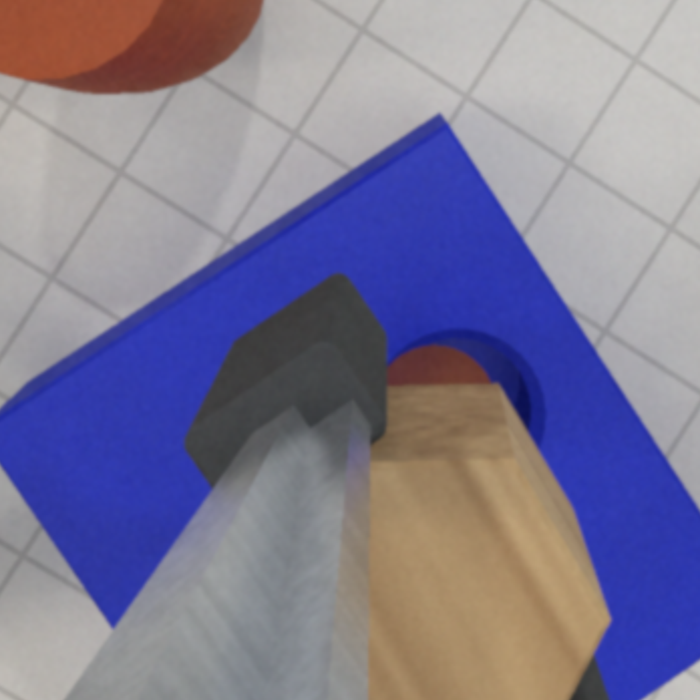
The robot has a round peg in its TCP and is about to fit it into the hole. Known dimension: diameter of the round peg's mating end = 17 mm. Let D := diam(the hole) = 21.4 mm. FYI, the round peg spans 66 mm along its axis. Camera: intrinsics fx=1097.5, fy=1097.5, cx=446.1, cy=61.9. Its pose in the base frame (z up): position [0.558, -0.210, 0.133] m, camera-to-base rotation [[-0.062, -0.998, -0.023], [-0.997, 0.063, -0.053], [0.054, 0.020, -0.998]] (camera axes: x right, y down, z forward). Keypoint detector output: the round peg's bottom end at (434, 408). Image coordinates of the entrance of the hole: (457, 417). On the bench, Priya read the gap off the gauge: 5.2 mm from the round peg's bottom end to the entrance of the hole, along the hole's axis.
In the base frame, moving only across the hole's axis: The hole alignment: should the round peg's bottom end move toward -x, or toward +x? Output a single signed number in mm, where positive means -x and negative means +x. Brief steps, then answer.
Move to the right ≈ 2.9 mm, along [0.09, -1.00, 0.00]
Move away from the viewer ≈ 3.6 mm, along [-1.00, -0.09, 0.00]
x: 2.9 × 0.09 + 3.6 × -1.0 = -3.3 mm
So: 3.3
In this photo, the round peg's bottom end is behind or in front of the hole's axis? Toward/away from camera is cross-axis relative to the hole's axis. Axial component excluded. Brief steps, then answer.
Tip at (434, 408), hole at (457, 417)
Gap along the axis ≈ 5.2 mm
Pushed straight in, it lands at (432, 396)
Its miss has a component of 25.2 px toward the viewer
Scale that way ≈ 7.05 px/mm
Offset = 25.2 / 7.05 = 3.6 mm
So: in front
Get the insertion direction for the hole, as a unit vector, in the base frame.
[0.00, 0.00, -1.00]
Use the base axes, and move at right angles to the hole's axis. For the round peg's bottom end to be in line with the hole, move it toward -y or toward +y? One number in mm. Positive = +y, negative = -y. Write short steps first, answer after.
Move to the right ≈ 2.9 mm, along [0.09, -1.00, 0.00]
Move away from the viewer ≈ 3.6 mm, along [-1.00, -0.09, 0.00]
y: 2.9 × -1.0 + 3.6 × -0.09 = -3.2 mm
So: -3.2
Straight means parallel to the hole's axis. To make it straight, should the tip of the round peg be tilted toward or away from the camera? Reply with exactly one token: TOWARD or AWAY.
TOWARD
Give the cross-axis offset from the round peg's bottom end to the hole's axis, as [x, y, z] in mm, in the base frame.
[-3.3, -3.3, 0.0]
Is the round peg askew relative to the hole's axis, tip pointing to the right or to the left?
right
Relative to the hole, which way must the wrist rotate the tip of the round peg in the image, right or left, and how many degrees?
Left, 2 degrees
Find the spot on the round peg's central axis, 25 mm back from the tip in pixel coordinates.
(432, 464)
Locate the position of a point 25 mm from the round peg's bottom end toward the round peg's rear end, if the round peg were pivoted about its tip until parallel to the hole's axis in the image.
(443, 482)
